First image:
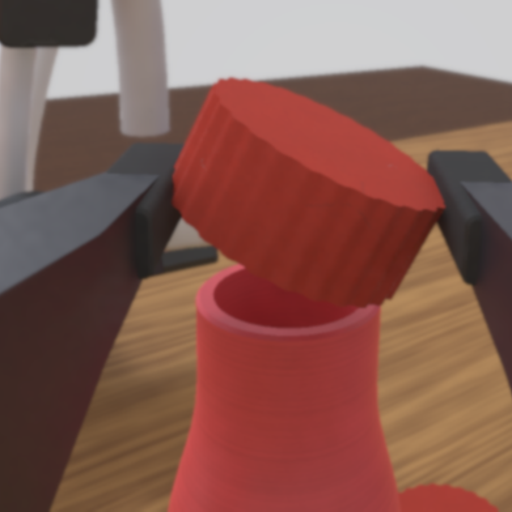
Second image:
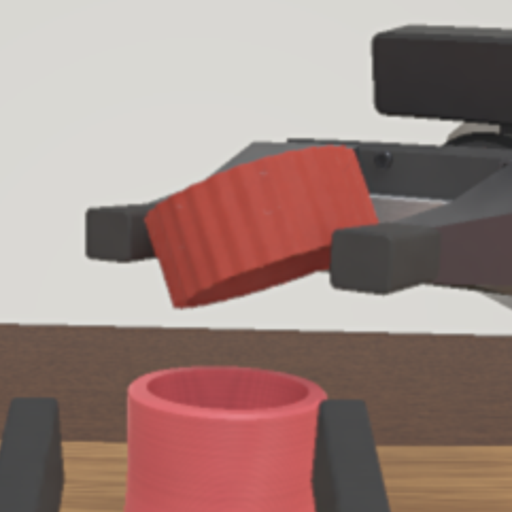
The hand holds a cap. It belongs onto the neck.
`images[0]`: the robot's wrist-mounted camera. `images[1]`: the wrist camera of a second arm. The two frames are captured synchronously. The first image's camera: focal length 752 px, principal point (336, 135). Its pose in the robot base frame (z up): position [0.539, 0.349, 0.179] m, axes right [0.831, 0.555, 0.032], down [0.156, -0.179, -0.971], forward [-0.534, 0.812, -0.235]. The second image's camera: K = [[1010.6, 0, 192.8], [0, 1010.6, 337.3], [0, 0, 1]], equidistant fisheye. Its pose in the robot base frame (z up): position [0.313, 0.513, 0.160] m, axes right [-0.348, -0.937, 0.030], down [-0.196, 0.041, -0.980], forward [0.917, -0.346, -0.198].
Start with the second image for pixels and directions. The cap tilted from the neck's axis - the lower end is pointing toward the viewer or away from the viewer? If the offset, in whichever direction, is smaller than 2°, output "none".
toward
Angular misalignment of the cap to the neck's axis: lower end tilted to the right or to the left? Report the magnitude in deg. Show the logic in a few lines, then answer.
Lower end at (278, 274)
10 mm back along its center line: (261, 220)
If it were straight, that would be at (281, 217)
The difference has a component of 19.8 px to the left
At about 5.7 px/mm, that's 19.8 / 5.7 = 3.5 mm
Its rear end leans asin(3.5 / 10) = 20° that way, so its lower end points to the right
Answer: 20° right
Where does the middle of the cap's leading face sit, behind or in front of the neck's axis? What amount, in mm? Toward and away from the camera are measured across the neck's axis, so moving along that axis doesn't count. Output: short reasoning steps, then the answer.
The second image: lower end at (278, 274), neck at (227, 387)
The first image: lower end at (285, 229), neck at (289, 292)
Let g be the gap along the axis, d the offset away from the second image's camera, and s the offset to the right in the second image
s ≈ 7.9 mm
In the second image it looks 20.3 mm out along the axis: 0.97 g + 0.25 d - 0.01 s = 20.3
In the first image it looks 9.6 mm out along the axis: 0.9 g - 0.38 d - 0.21 s = 9.6
Solving: g = 17.8 mm, d = 12.5 mm
Answer: 12.5 mm behind
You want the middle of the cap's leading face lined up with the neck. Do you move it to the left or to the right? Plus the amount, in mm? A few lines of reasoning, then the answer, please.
Lower end at (278, 274), neck at (227, 387)
Gap along the axis ≈ 17.7 mm
Pushed straight on, it lands at (274, 372)
Its miss has a component of 45.7 px to the right
Scale that way ≈ 5.79 px/mm
Offset = 45.7 / 5.79 = 7.9 mm
Answer: 7.9 mm left
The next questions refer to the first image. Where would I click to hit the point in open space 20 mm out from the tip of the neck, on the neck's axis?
(291, 186)
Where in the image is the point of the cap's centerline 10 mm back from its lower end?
(314, 174)
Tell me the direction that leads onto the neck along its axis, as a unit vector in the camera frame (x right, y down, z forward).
[-0.03, 0.97, 0.24]
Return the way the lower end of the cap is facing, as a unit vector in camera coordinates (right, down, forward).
[-0.45, 0.86, 0.23]
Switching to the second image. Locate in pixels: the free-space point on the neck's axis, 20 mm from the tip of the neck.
(232, 268)
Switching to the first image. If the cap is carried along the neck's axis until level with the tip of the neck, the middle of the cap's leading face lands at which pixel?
(283, 332)
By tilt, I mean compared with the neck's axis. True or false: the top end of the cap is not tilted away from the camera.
True
